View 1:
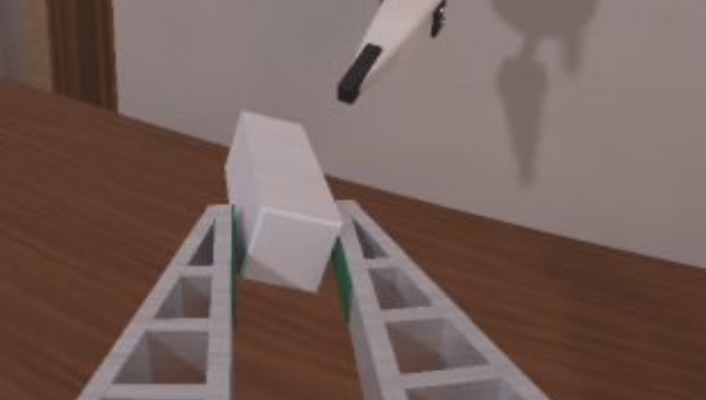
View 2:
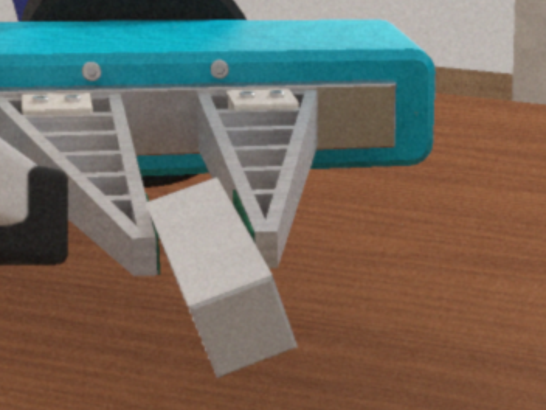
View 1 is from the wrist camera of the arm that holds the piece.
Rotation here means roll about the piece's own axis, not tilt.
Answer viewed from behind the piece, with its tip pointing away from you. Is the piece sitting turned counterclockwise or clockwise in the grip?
clockwise
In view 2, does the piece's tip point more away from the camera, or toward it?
toward
